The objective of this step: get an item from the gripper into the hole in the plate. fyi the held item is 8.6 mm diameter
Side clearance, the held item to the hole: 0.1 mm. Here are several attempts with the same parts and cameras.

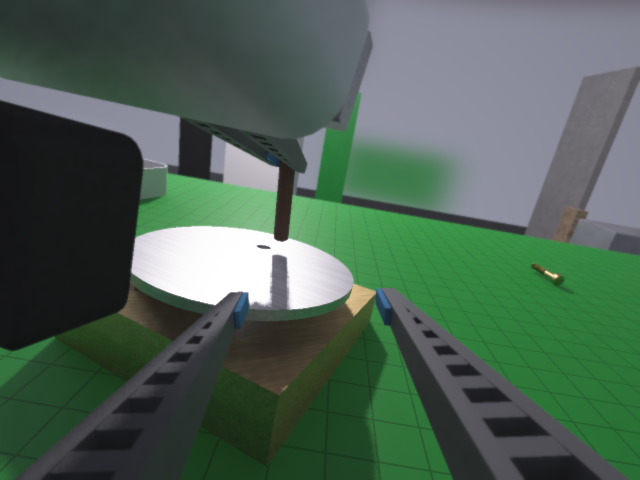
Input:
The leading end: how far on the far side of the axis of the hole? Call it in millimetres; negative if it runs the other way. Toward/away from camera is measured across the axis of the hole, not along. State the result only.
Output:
-2.4
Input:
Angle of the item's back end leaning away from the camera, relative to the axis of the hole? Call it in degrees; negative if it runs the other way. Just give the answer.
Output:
-5
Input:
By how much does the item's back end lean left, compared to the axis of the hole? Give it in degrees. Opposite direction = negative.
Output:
4
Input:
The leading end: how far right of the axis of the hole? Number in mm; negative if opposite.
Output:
8.9
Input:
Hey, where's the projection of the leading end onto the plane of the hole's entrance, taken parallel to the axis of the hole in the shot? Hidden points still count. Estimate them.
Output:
(278, 250)
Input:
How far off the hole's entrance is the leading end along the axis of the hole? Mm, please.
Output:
6.8 mm

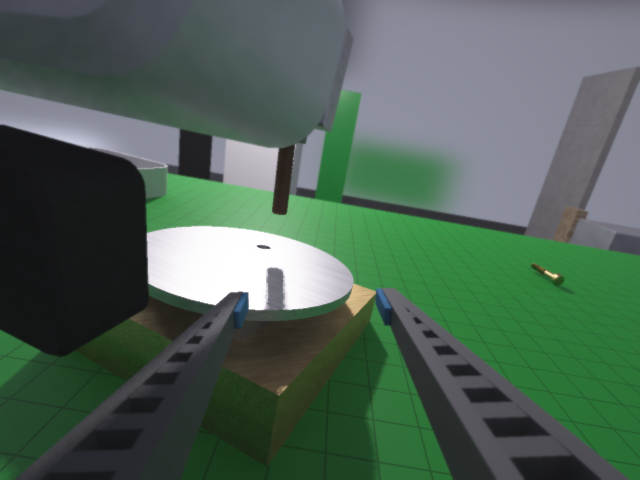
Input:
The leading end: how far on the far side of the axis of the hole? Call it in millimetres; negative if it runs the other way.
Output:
-3.0
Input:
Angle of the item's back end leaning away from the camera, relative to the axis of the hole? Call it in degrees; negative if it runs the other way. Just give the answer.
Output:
2
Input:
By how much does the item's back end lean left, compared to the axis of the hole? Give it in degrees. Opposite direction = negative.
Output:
3
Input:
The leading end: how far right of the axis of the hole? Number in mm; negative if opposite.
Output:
5.6
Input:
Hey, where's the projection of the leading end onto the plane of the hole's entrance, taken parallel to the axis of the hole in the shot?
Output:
(273, 250)
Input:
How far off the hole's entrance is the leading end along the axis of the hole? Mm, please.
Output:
21.6 mm

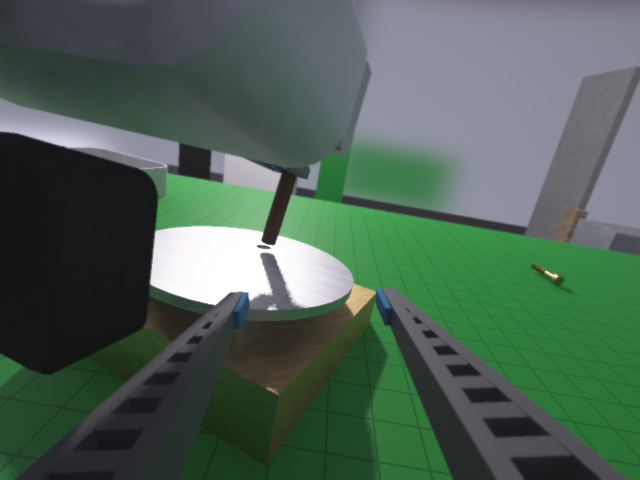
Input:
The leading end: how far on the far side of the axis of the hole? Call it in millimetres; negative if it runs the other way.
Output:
-6.1
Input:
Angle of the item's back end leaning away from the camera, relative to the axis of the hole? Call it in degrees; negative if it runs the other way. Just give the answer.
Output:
4
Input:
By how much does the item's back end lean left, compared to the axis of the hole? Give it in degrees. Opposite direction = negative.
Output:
-8
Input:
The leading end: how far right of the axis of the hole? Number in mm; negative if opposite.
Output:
2.0
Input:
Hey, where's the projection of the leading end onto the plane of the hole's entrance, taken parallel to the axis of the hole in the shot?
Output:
(266, 250)
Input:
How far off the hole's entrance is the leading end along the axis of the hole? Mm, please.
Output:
4.3 mm
